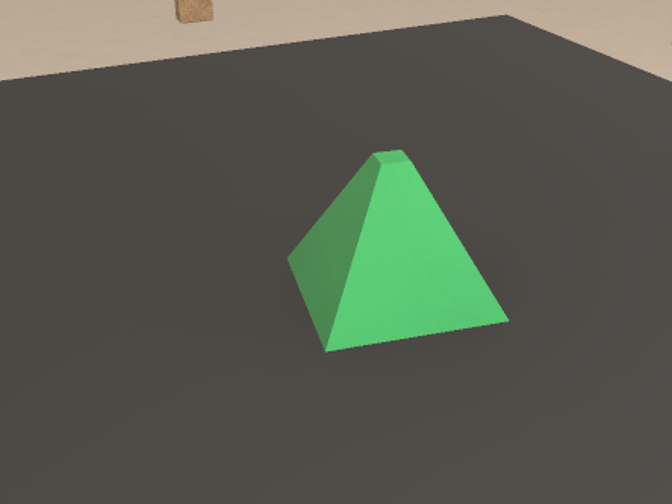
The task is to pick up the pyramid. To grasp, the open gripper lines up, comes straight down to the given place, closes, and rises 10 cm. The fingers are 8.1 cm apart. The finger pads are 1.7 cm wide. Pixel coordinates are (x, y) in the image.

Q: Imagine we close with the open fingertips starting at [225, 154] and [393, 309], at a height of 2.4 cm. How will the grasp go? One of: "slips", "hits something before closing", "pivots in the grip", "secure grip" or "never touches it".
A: never touches it
